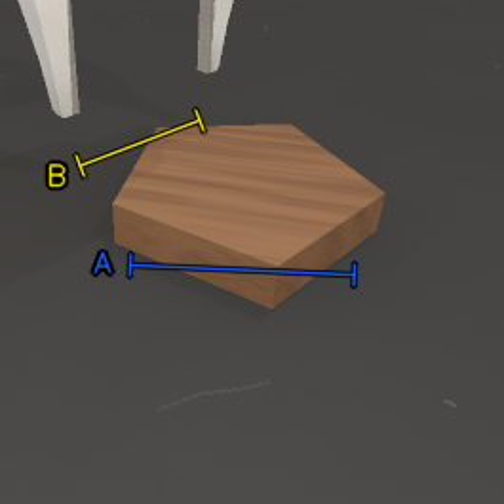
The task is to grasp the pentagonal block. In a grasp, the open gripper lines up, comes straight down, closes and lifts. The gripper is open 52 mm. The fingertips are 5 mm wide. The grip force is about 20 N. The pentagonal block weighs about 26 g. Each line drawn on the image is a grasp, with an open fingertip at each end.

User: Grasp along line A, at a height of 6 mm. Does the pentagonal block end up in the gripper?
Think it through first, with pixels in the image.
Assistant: Open fingertips: [130, 265] and [354, 274]
Way in: clear.
The fingers overlap it by 6 mm from their tips.
They only catch its edge, so the first finger pushes it aside.
Answer: No.
